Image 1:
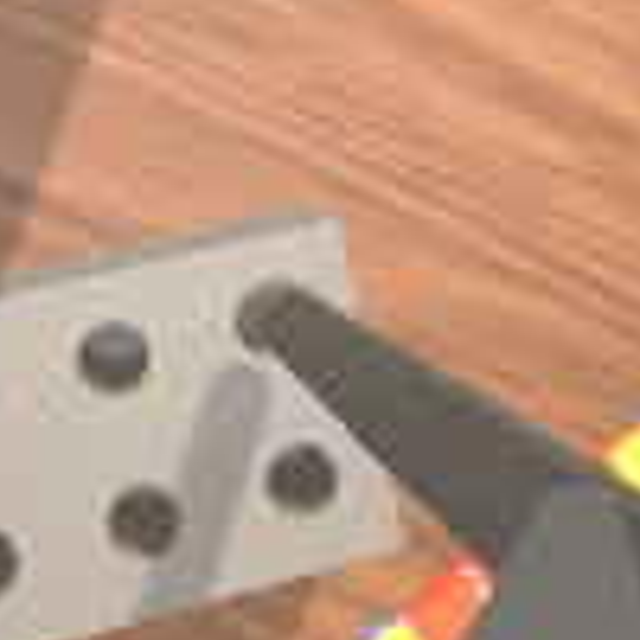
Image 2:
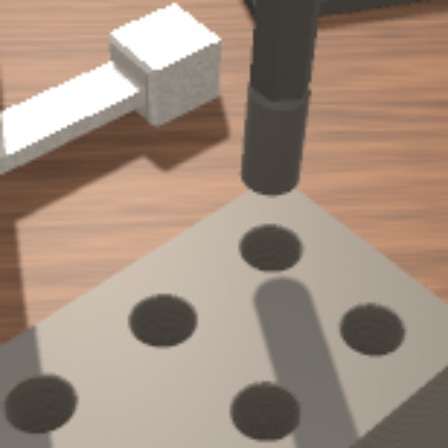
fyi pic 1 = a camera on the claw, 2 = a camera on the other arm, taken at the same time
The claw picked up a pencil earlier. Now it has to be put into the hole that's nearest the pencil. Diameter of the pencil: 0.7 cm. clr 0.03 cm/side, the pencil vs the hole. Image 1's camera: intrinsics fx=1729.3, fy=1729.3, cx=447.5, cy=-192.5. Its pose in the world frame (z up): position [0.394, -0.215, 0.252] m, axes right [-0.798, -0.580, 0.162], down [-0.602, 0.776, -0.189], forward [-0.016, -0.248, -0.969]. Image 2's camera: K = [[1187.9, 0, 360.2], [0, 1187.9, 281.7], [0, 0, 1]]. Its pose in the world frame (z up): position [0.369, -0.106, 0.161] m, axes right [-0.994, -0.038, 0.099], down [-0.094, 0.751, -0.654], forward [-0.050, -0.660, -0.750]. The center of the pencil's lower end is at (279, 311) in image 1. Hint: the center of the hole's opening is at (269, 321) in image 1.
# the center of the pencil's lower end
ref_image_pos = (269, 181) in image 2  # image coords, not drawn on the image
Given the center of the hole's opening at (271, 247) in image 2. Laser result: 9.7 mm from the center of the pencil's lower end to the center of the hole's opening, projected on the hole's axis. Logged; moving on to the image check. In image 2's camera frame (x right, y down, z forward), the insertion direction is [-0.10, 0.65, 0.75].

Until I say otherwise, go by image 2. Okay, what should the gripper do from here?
Swing the pencil's back end 2° left, pivoting on its leading end. Move the pencil 0.7 mm right and 1.8 mm to the near side. Then guide it straight in.
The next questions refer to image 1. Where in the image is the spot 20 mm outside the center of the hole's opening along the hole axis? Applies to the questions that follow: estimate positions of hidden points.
(282, 340)
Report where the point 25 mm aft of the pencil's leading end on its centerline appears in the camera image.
(309, 335)
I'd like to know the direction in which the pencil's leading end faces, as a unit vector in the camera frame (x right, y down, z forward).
[-0.21, 0.19, 0.96]
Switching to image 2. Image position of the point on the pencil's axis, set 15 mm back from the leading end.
(280, 81)
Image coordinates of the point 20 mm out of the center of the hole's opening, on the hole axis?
(279, 127)
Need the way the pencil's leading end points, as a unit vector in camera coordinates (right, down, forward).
[-0.14, 0.67, 0.73]
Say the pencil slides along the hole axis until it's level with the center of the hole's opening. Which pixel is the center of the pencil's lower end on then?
(266, 237)
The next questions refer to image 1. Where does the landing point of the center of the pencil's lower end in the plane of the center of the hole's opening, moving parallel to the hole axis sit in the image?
(273, 303)
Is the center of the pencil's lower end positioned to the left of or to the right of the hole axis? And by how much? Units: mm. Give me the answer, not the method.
0.4 mm right
